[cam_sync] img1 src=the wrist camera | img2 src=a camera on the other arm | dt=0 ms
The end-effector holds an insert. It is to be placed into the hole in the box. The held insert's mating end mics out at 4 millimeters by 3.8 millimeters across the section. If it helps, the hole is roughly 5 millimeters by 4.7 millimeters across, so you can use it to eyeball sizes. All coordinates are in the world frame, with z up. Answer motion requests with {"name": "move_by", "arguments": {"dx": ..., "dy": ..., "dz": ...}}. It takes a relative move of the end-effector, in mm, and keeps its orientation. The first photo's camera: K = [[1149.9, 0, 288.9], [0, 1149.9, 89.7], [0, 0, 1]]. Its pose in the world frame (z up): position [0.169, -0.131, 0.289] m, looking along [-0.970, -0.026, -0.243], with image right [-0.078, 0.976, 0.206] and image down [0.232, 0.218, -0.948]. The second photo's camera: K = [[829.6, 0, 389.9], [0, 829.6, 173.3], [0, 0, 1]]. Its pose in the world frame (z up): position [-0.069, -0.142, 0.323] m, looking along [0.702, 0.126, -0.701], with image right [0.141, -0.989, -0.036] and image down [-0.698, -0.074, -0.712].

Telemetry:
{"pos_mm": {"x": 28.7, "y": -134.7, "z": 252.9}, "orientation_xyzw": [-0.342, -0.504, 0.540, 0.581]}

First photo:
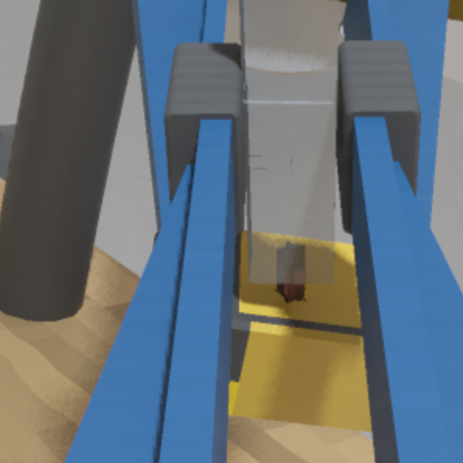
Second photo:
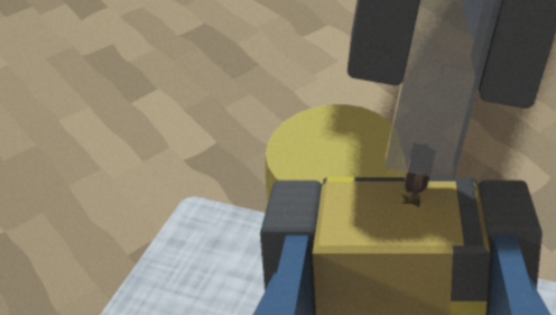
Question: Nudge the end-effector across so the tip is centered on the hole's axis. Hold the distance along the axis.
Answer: {"name": "move_by", "arguments": {"dx": -1.6, "dy": -0.2, "dz": 0.4}}

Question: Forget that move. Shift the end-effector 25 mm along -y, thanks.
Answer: {"name": "move_by", "arguments": {"dx": 0.0, "dy": -25.0, "dz": 0.0}}

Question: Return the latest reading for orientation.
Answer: [-0.342, -0.504, 0.540, 0.581]
